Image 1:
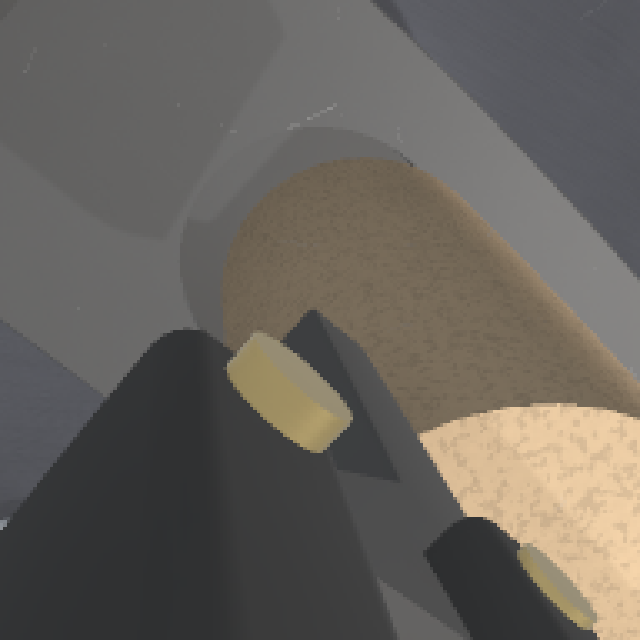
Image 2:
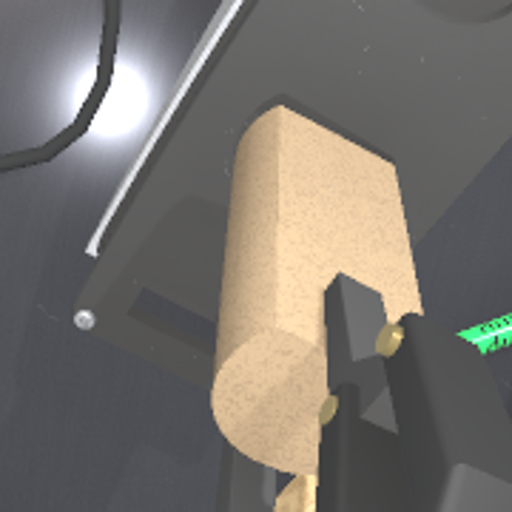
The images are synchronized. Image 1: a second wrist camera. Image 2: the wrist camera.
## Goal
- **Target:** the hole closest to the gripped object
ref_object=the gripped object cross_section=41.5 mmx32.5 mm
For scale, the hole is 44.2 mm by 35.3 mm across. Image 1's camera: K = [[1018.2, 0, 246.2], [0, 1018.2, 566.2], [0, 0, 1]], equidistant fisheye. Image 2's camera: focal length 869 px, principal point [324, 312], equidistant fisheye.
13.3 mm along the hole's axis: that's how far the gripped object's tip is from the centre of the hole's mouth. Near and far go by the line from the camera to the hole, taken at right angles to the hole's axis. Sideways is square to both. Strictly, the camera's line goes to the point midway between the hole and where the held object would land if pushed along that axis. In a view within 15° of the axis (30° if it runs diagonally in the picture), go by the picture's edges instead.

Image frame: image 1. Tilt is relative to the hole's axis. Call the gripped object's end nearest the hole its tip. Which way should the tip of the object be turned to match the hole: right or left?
Left
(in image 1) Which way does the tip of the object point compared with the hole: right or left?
Right
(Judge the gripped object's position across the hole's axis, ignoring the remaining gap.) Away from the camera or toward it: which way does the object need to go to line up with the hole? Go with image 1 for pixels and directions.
toward
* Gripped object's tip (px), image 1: [360, 292]
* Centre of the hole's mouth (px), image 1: [317, 262]
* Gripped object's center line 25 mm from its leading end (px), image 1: [390, 356]
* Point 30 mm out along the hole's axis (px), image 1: [349, 316]
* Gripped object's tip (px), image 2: [314, 170]
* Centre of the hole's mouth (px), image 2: [313, 161]
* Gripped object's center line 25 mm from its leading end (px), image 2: [316, 224]
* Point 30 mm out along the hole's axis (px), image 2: [309, 220]
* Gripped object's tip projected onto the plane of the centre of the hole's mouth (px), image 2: [315, 146]
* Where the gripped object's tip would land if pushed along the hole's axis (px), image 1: [345, 270]
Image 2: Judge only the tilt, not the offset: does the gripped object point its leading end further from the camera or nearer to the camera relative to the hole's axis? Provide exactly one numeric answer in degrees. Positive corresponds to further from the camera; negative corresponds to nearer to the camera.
-1
